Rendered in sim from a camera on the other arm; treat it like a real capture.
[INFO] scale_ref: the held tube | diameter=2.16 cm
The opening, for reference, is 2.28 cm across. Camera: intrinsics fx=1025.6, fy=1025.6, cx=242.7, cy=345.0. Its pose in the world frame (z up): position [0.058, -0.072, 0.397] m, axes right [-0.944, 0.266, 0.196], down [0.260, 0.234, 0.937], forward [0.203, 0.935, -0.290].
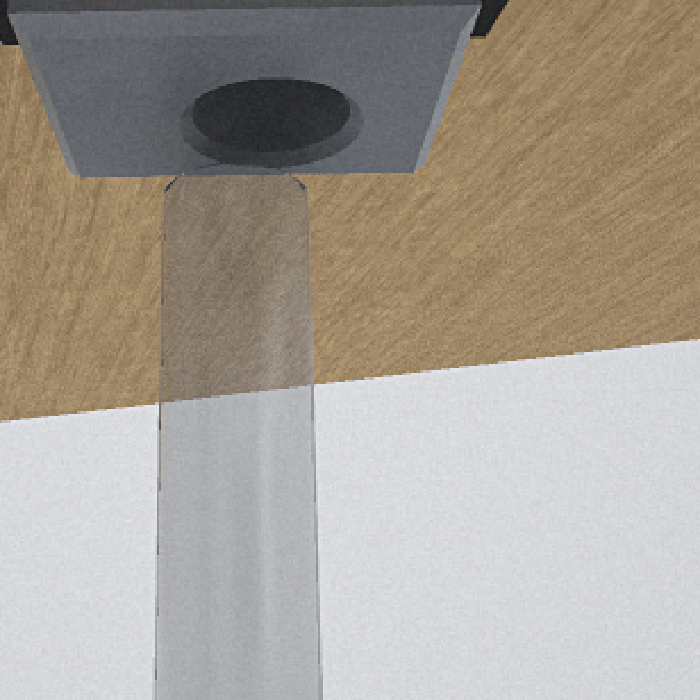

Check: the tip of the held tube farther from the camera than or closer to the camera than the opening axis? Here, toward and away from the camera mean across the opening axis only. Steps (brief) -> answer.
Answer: Tip at (235, 192), opening at (271, 126)
Gap along the axis ≈ 7.0 mm
Pushed straight in, it lands at (235, 149)
Its miss has a component of 22.2 px farther from the camera
Scale that way ≈ 3.22 px/mm
Offset = 22.2 / 3.22 = 6.9 mm
So: Farther

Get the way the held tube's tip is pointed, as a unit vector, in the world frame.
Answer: [-0.18, 0.06, -0.98]

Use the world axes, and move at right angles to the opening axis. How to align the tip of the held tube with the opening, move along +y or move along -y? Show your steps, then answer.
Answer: Move right ≈ 5.4 mm, along [-0.95, 0.25, 0.18]
Move farther from the camera ≈ -6.9 mm, along [0.25, 0.97, -0.01]
y: 5.4 × 0.25 + -6.9 × 0.97 = -5.3 mm
So: -y

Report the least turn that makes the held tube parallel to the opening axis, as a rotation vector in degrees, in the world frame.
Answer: [-2, 0, 0]

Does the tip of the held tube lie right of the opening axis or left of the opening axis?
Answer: Left

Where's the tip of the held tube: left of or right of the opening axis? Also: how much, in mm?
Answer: 5.4 mm left

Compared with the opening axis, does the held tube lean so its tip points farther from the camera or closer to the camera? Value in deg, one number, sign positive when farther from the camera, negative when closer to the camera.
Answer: 2

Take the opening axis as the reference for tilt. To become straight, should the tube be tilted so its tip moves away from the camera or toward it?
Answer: It should be tilted so its tip moves toward the camera.

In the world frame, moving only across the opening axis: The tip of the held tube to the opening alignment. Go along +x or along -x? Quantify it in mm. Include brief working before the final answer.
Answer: Move right ≈ 5.4 mm, along [-0.95, 0.25, 0.18]
Move farther from the camera ≈ -6.9 mm, along [0.25, 0.97, -0.01]
x: 5.4 × -0.95 + -6.9 × 0.25 = -6.9 mm
So: 6.9 mm -x

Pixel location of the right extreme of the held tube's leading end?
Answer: (300, 191)

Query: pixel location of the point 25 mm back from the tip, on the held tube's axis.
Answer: (236, 353)

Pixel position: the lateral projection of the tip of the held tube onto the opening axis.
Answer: (272, 171)

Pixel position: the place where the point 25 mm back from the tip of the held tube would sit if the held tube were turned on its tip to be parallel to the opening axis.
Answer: (237, 354)

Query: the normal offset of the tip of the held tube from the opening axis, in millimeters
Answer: 8.8

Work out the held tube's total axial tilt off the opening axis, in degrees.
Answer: 2
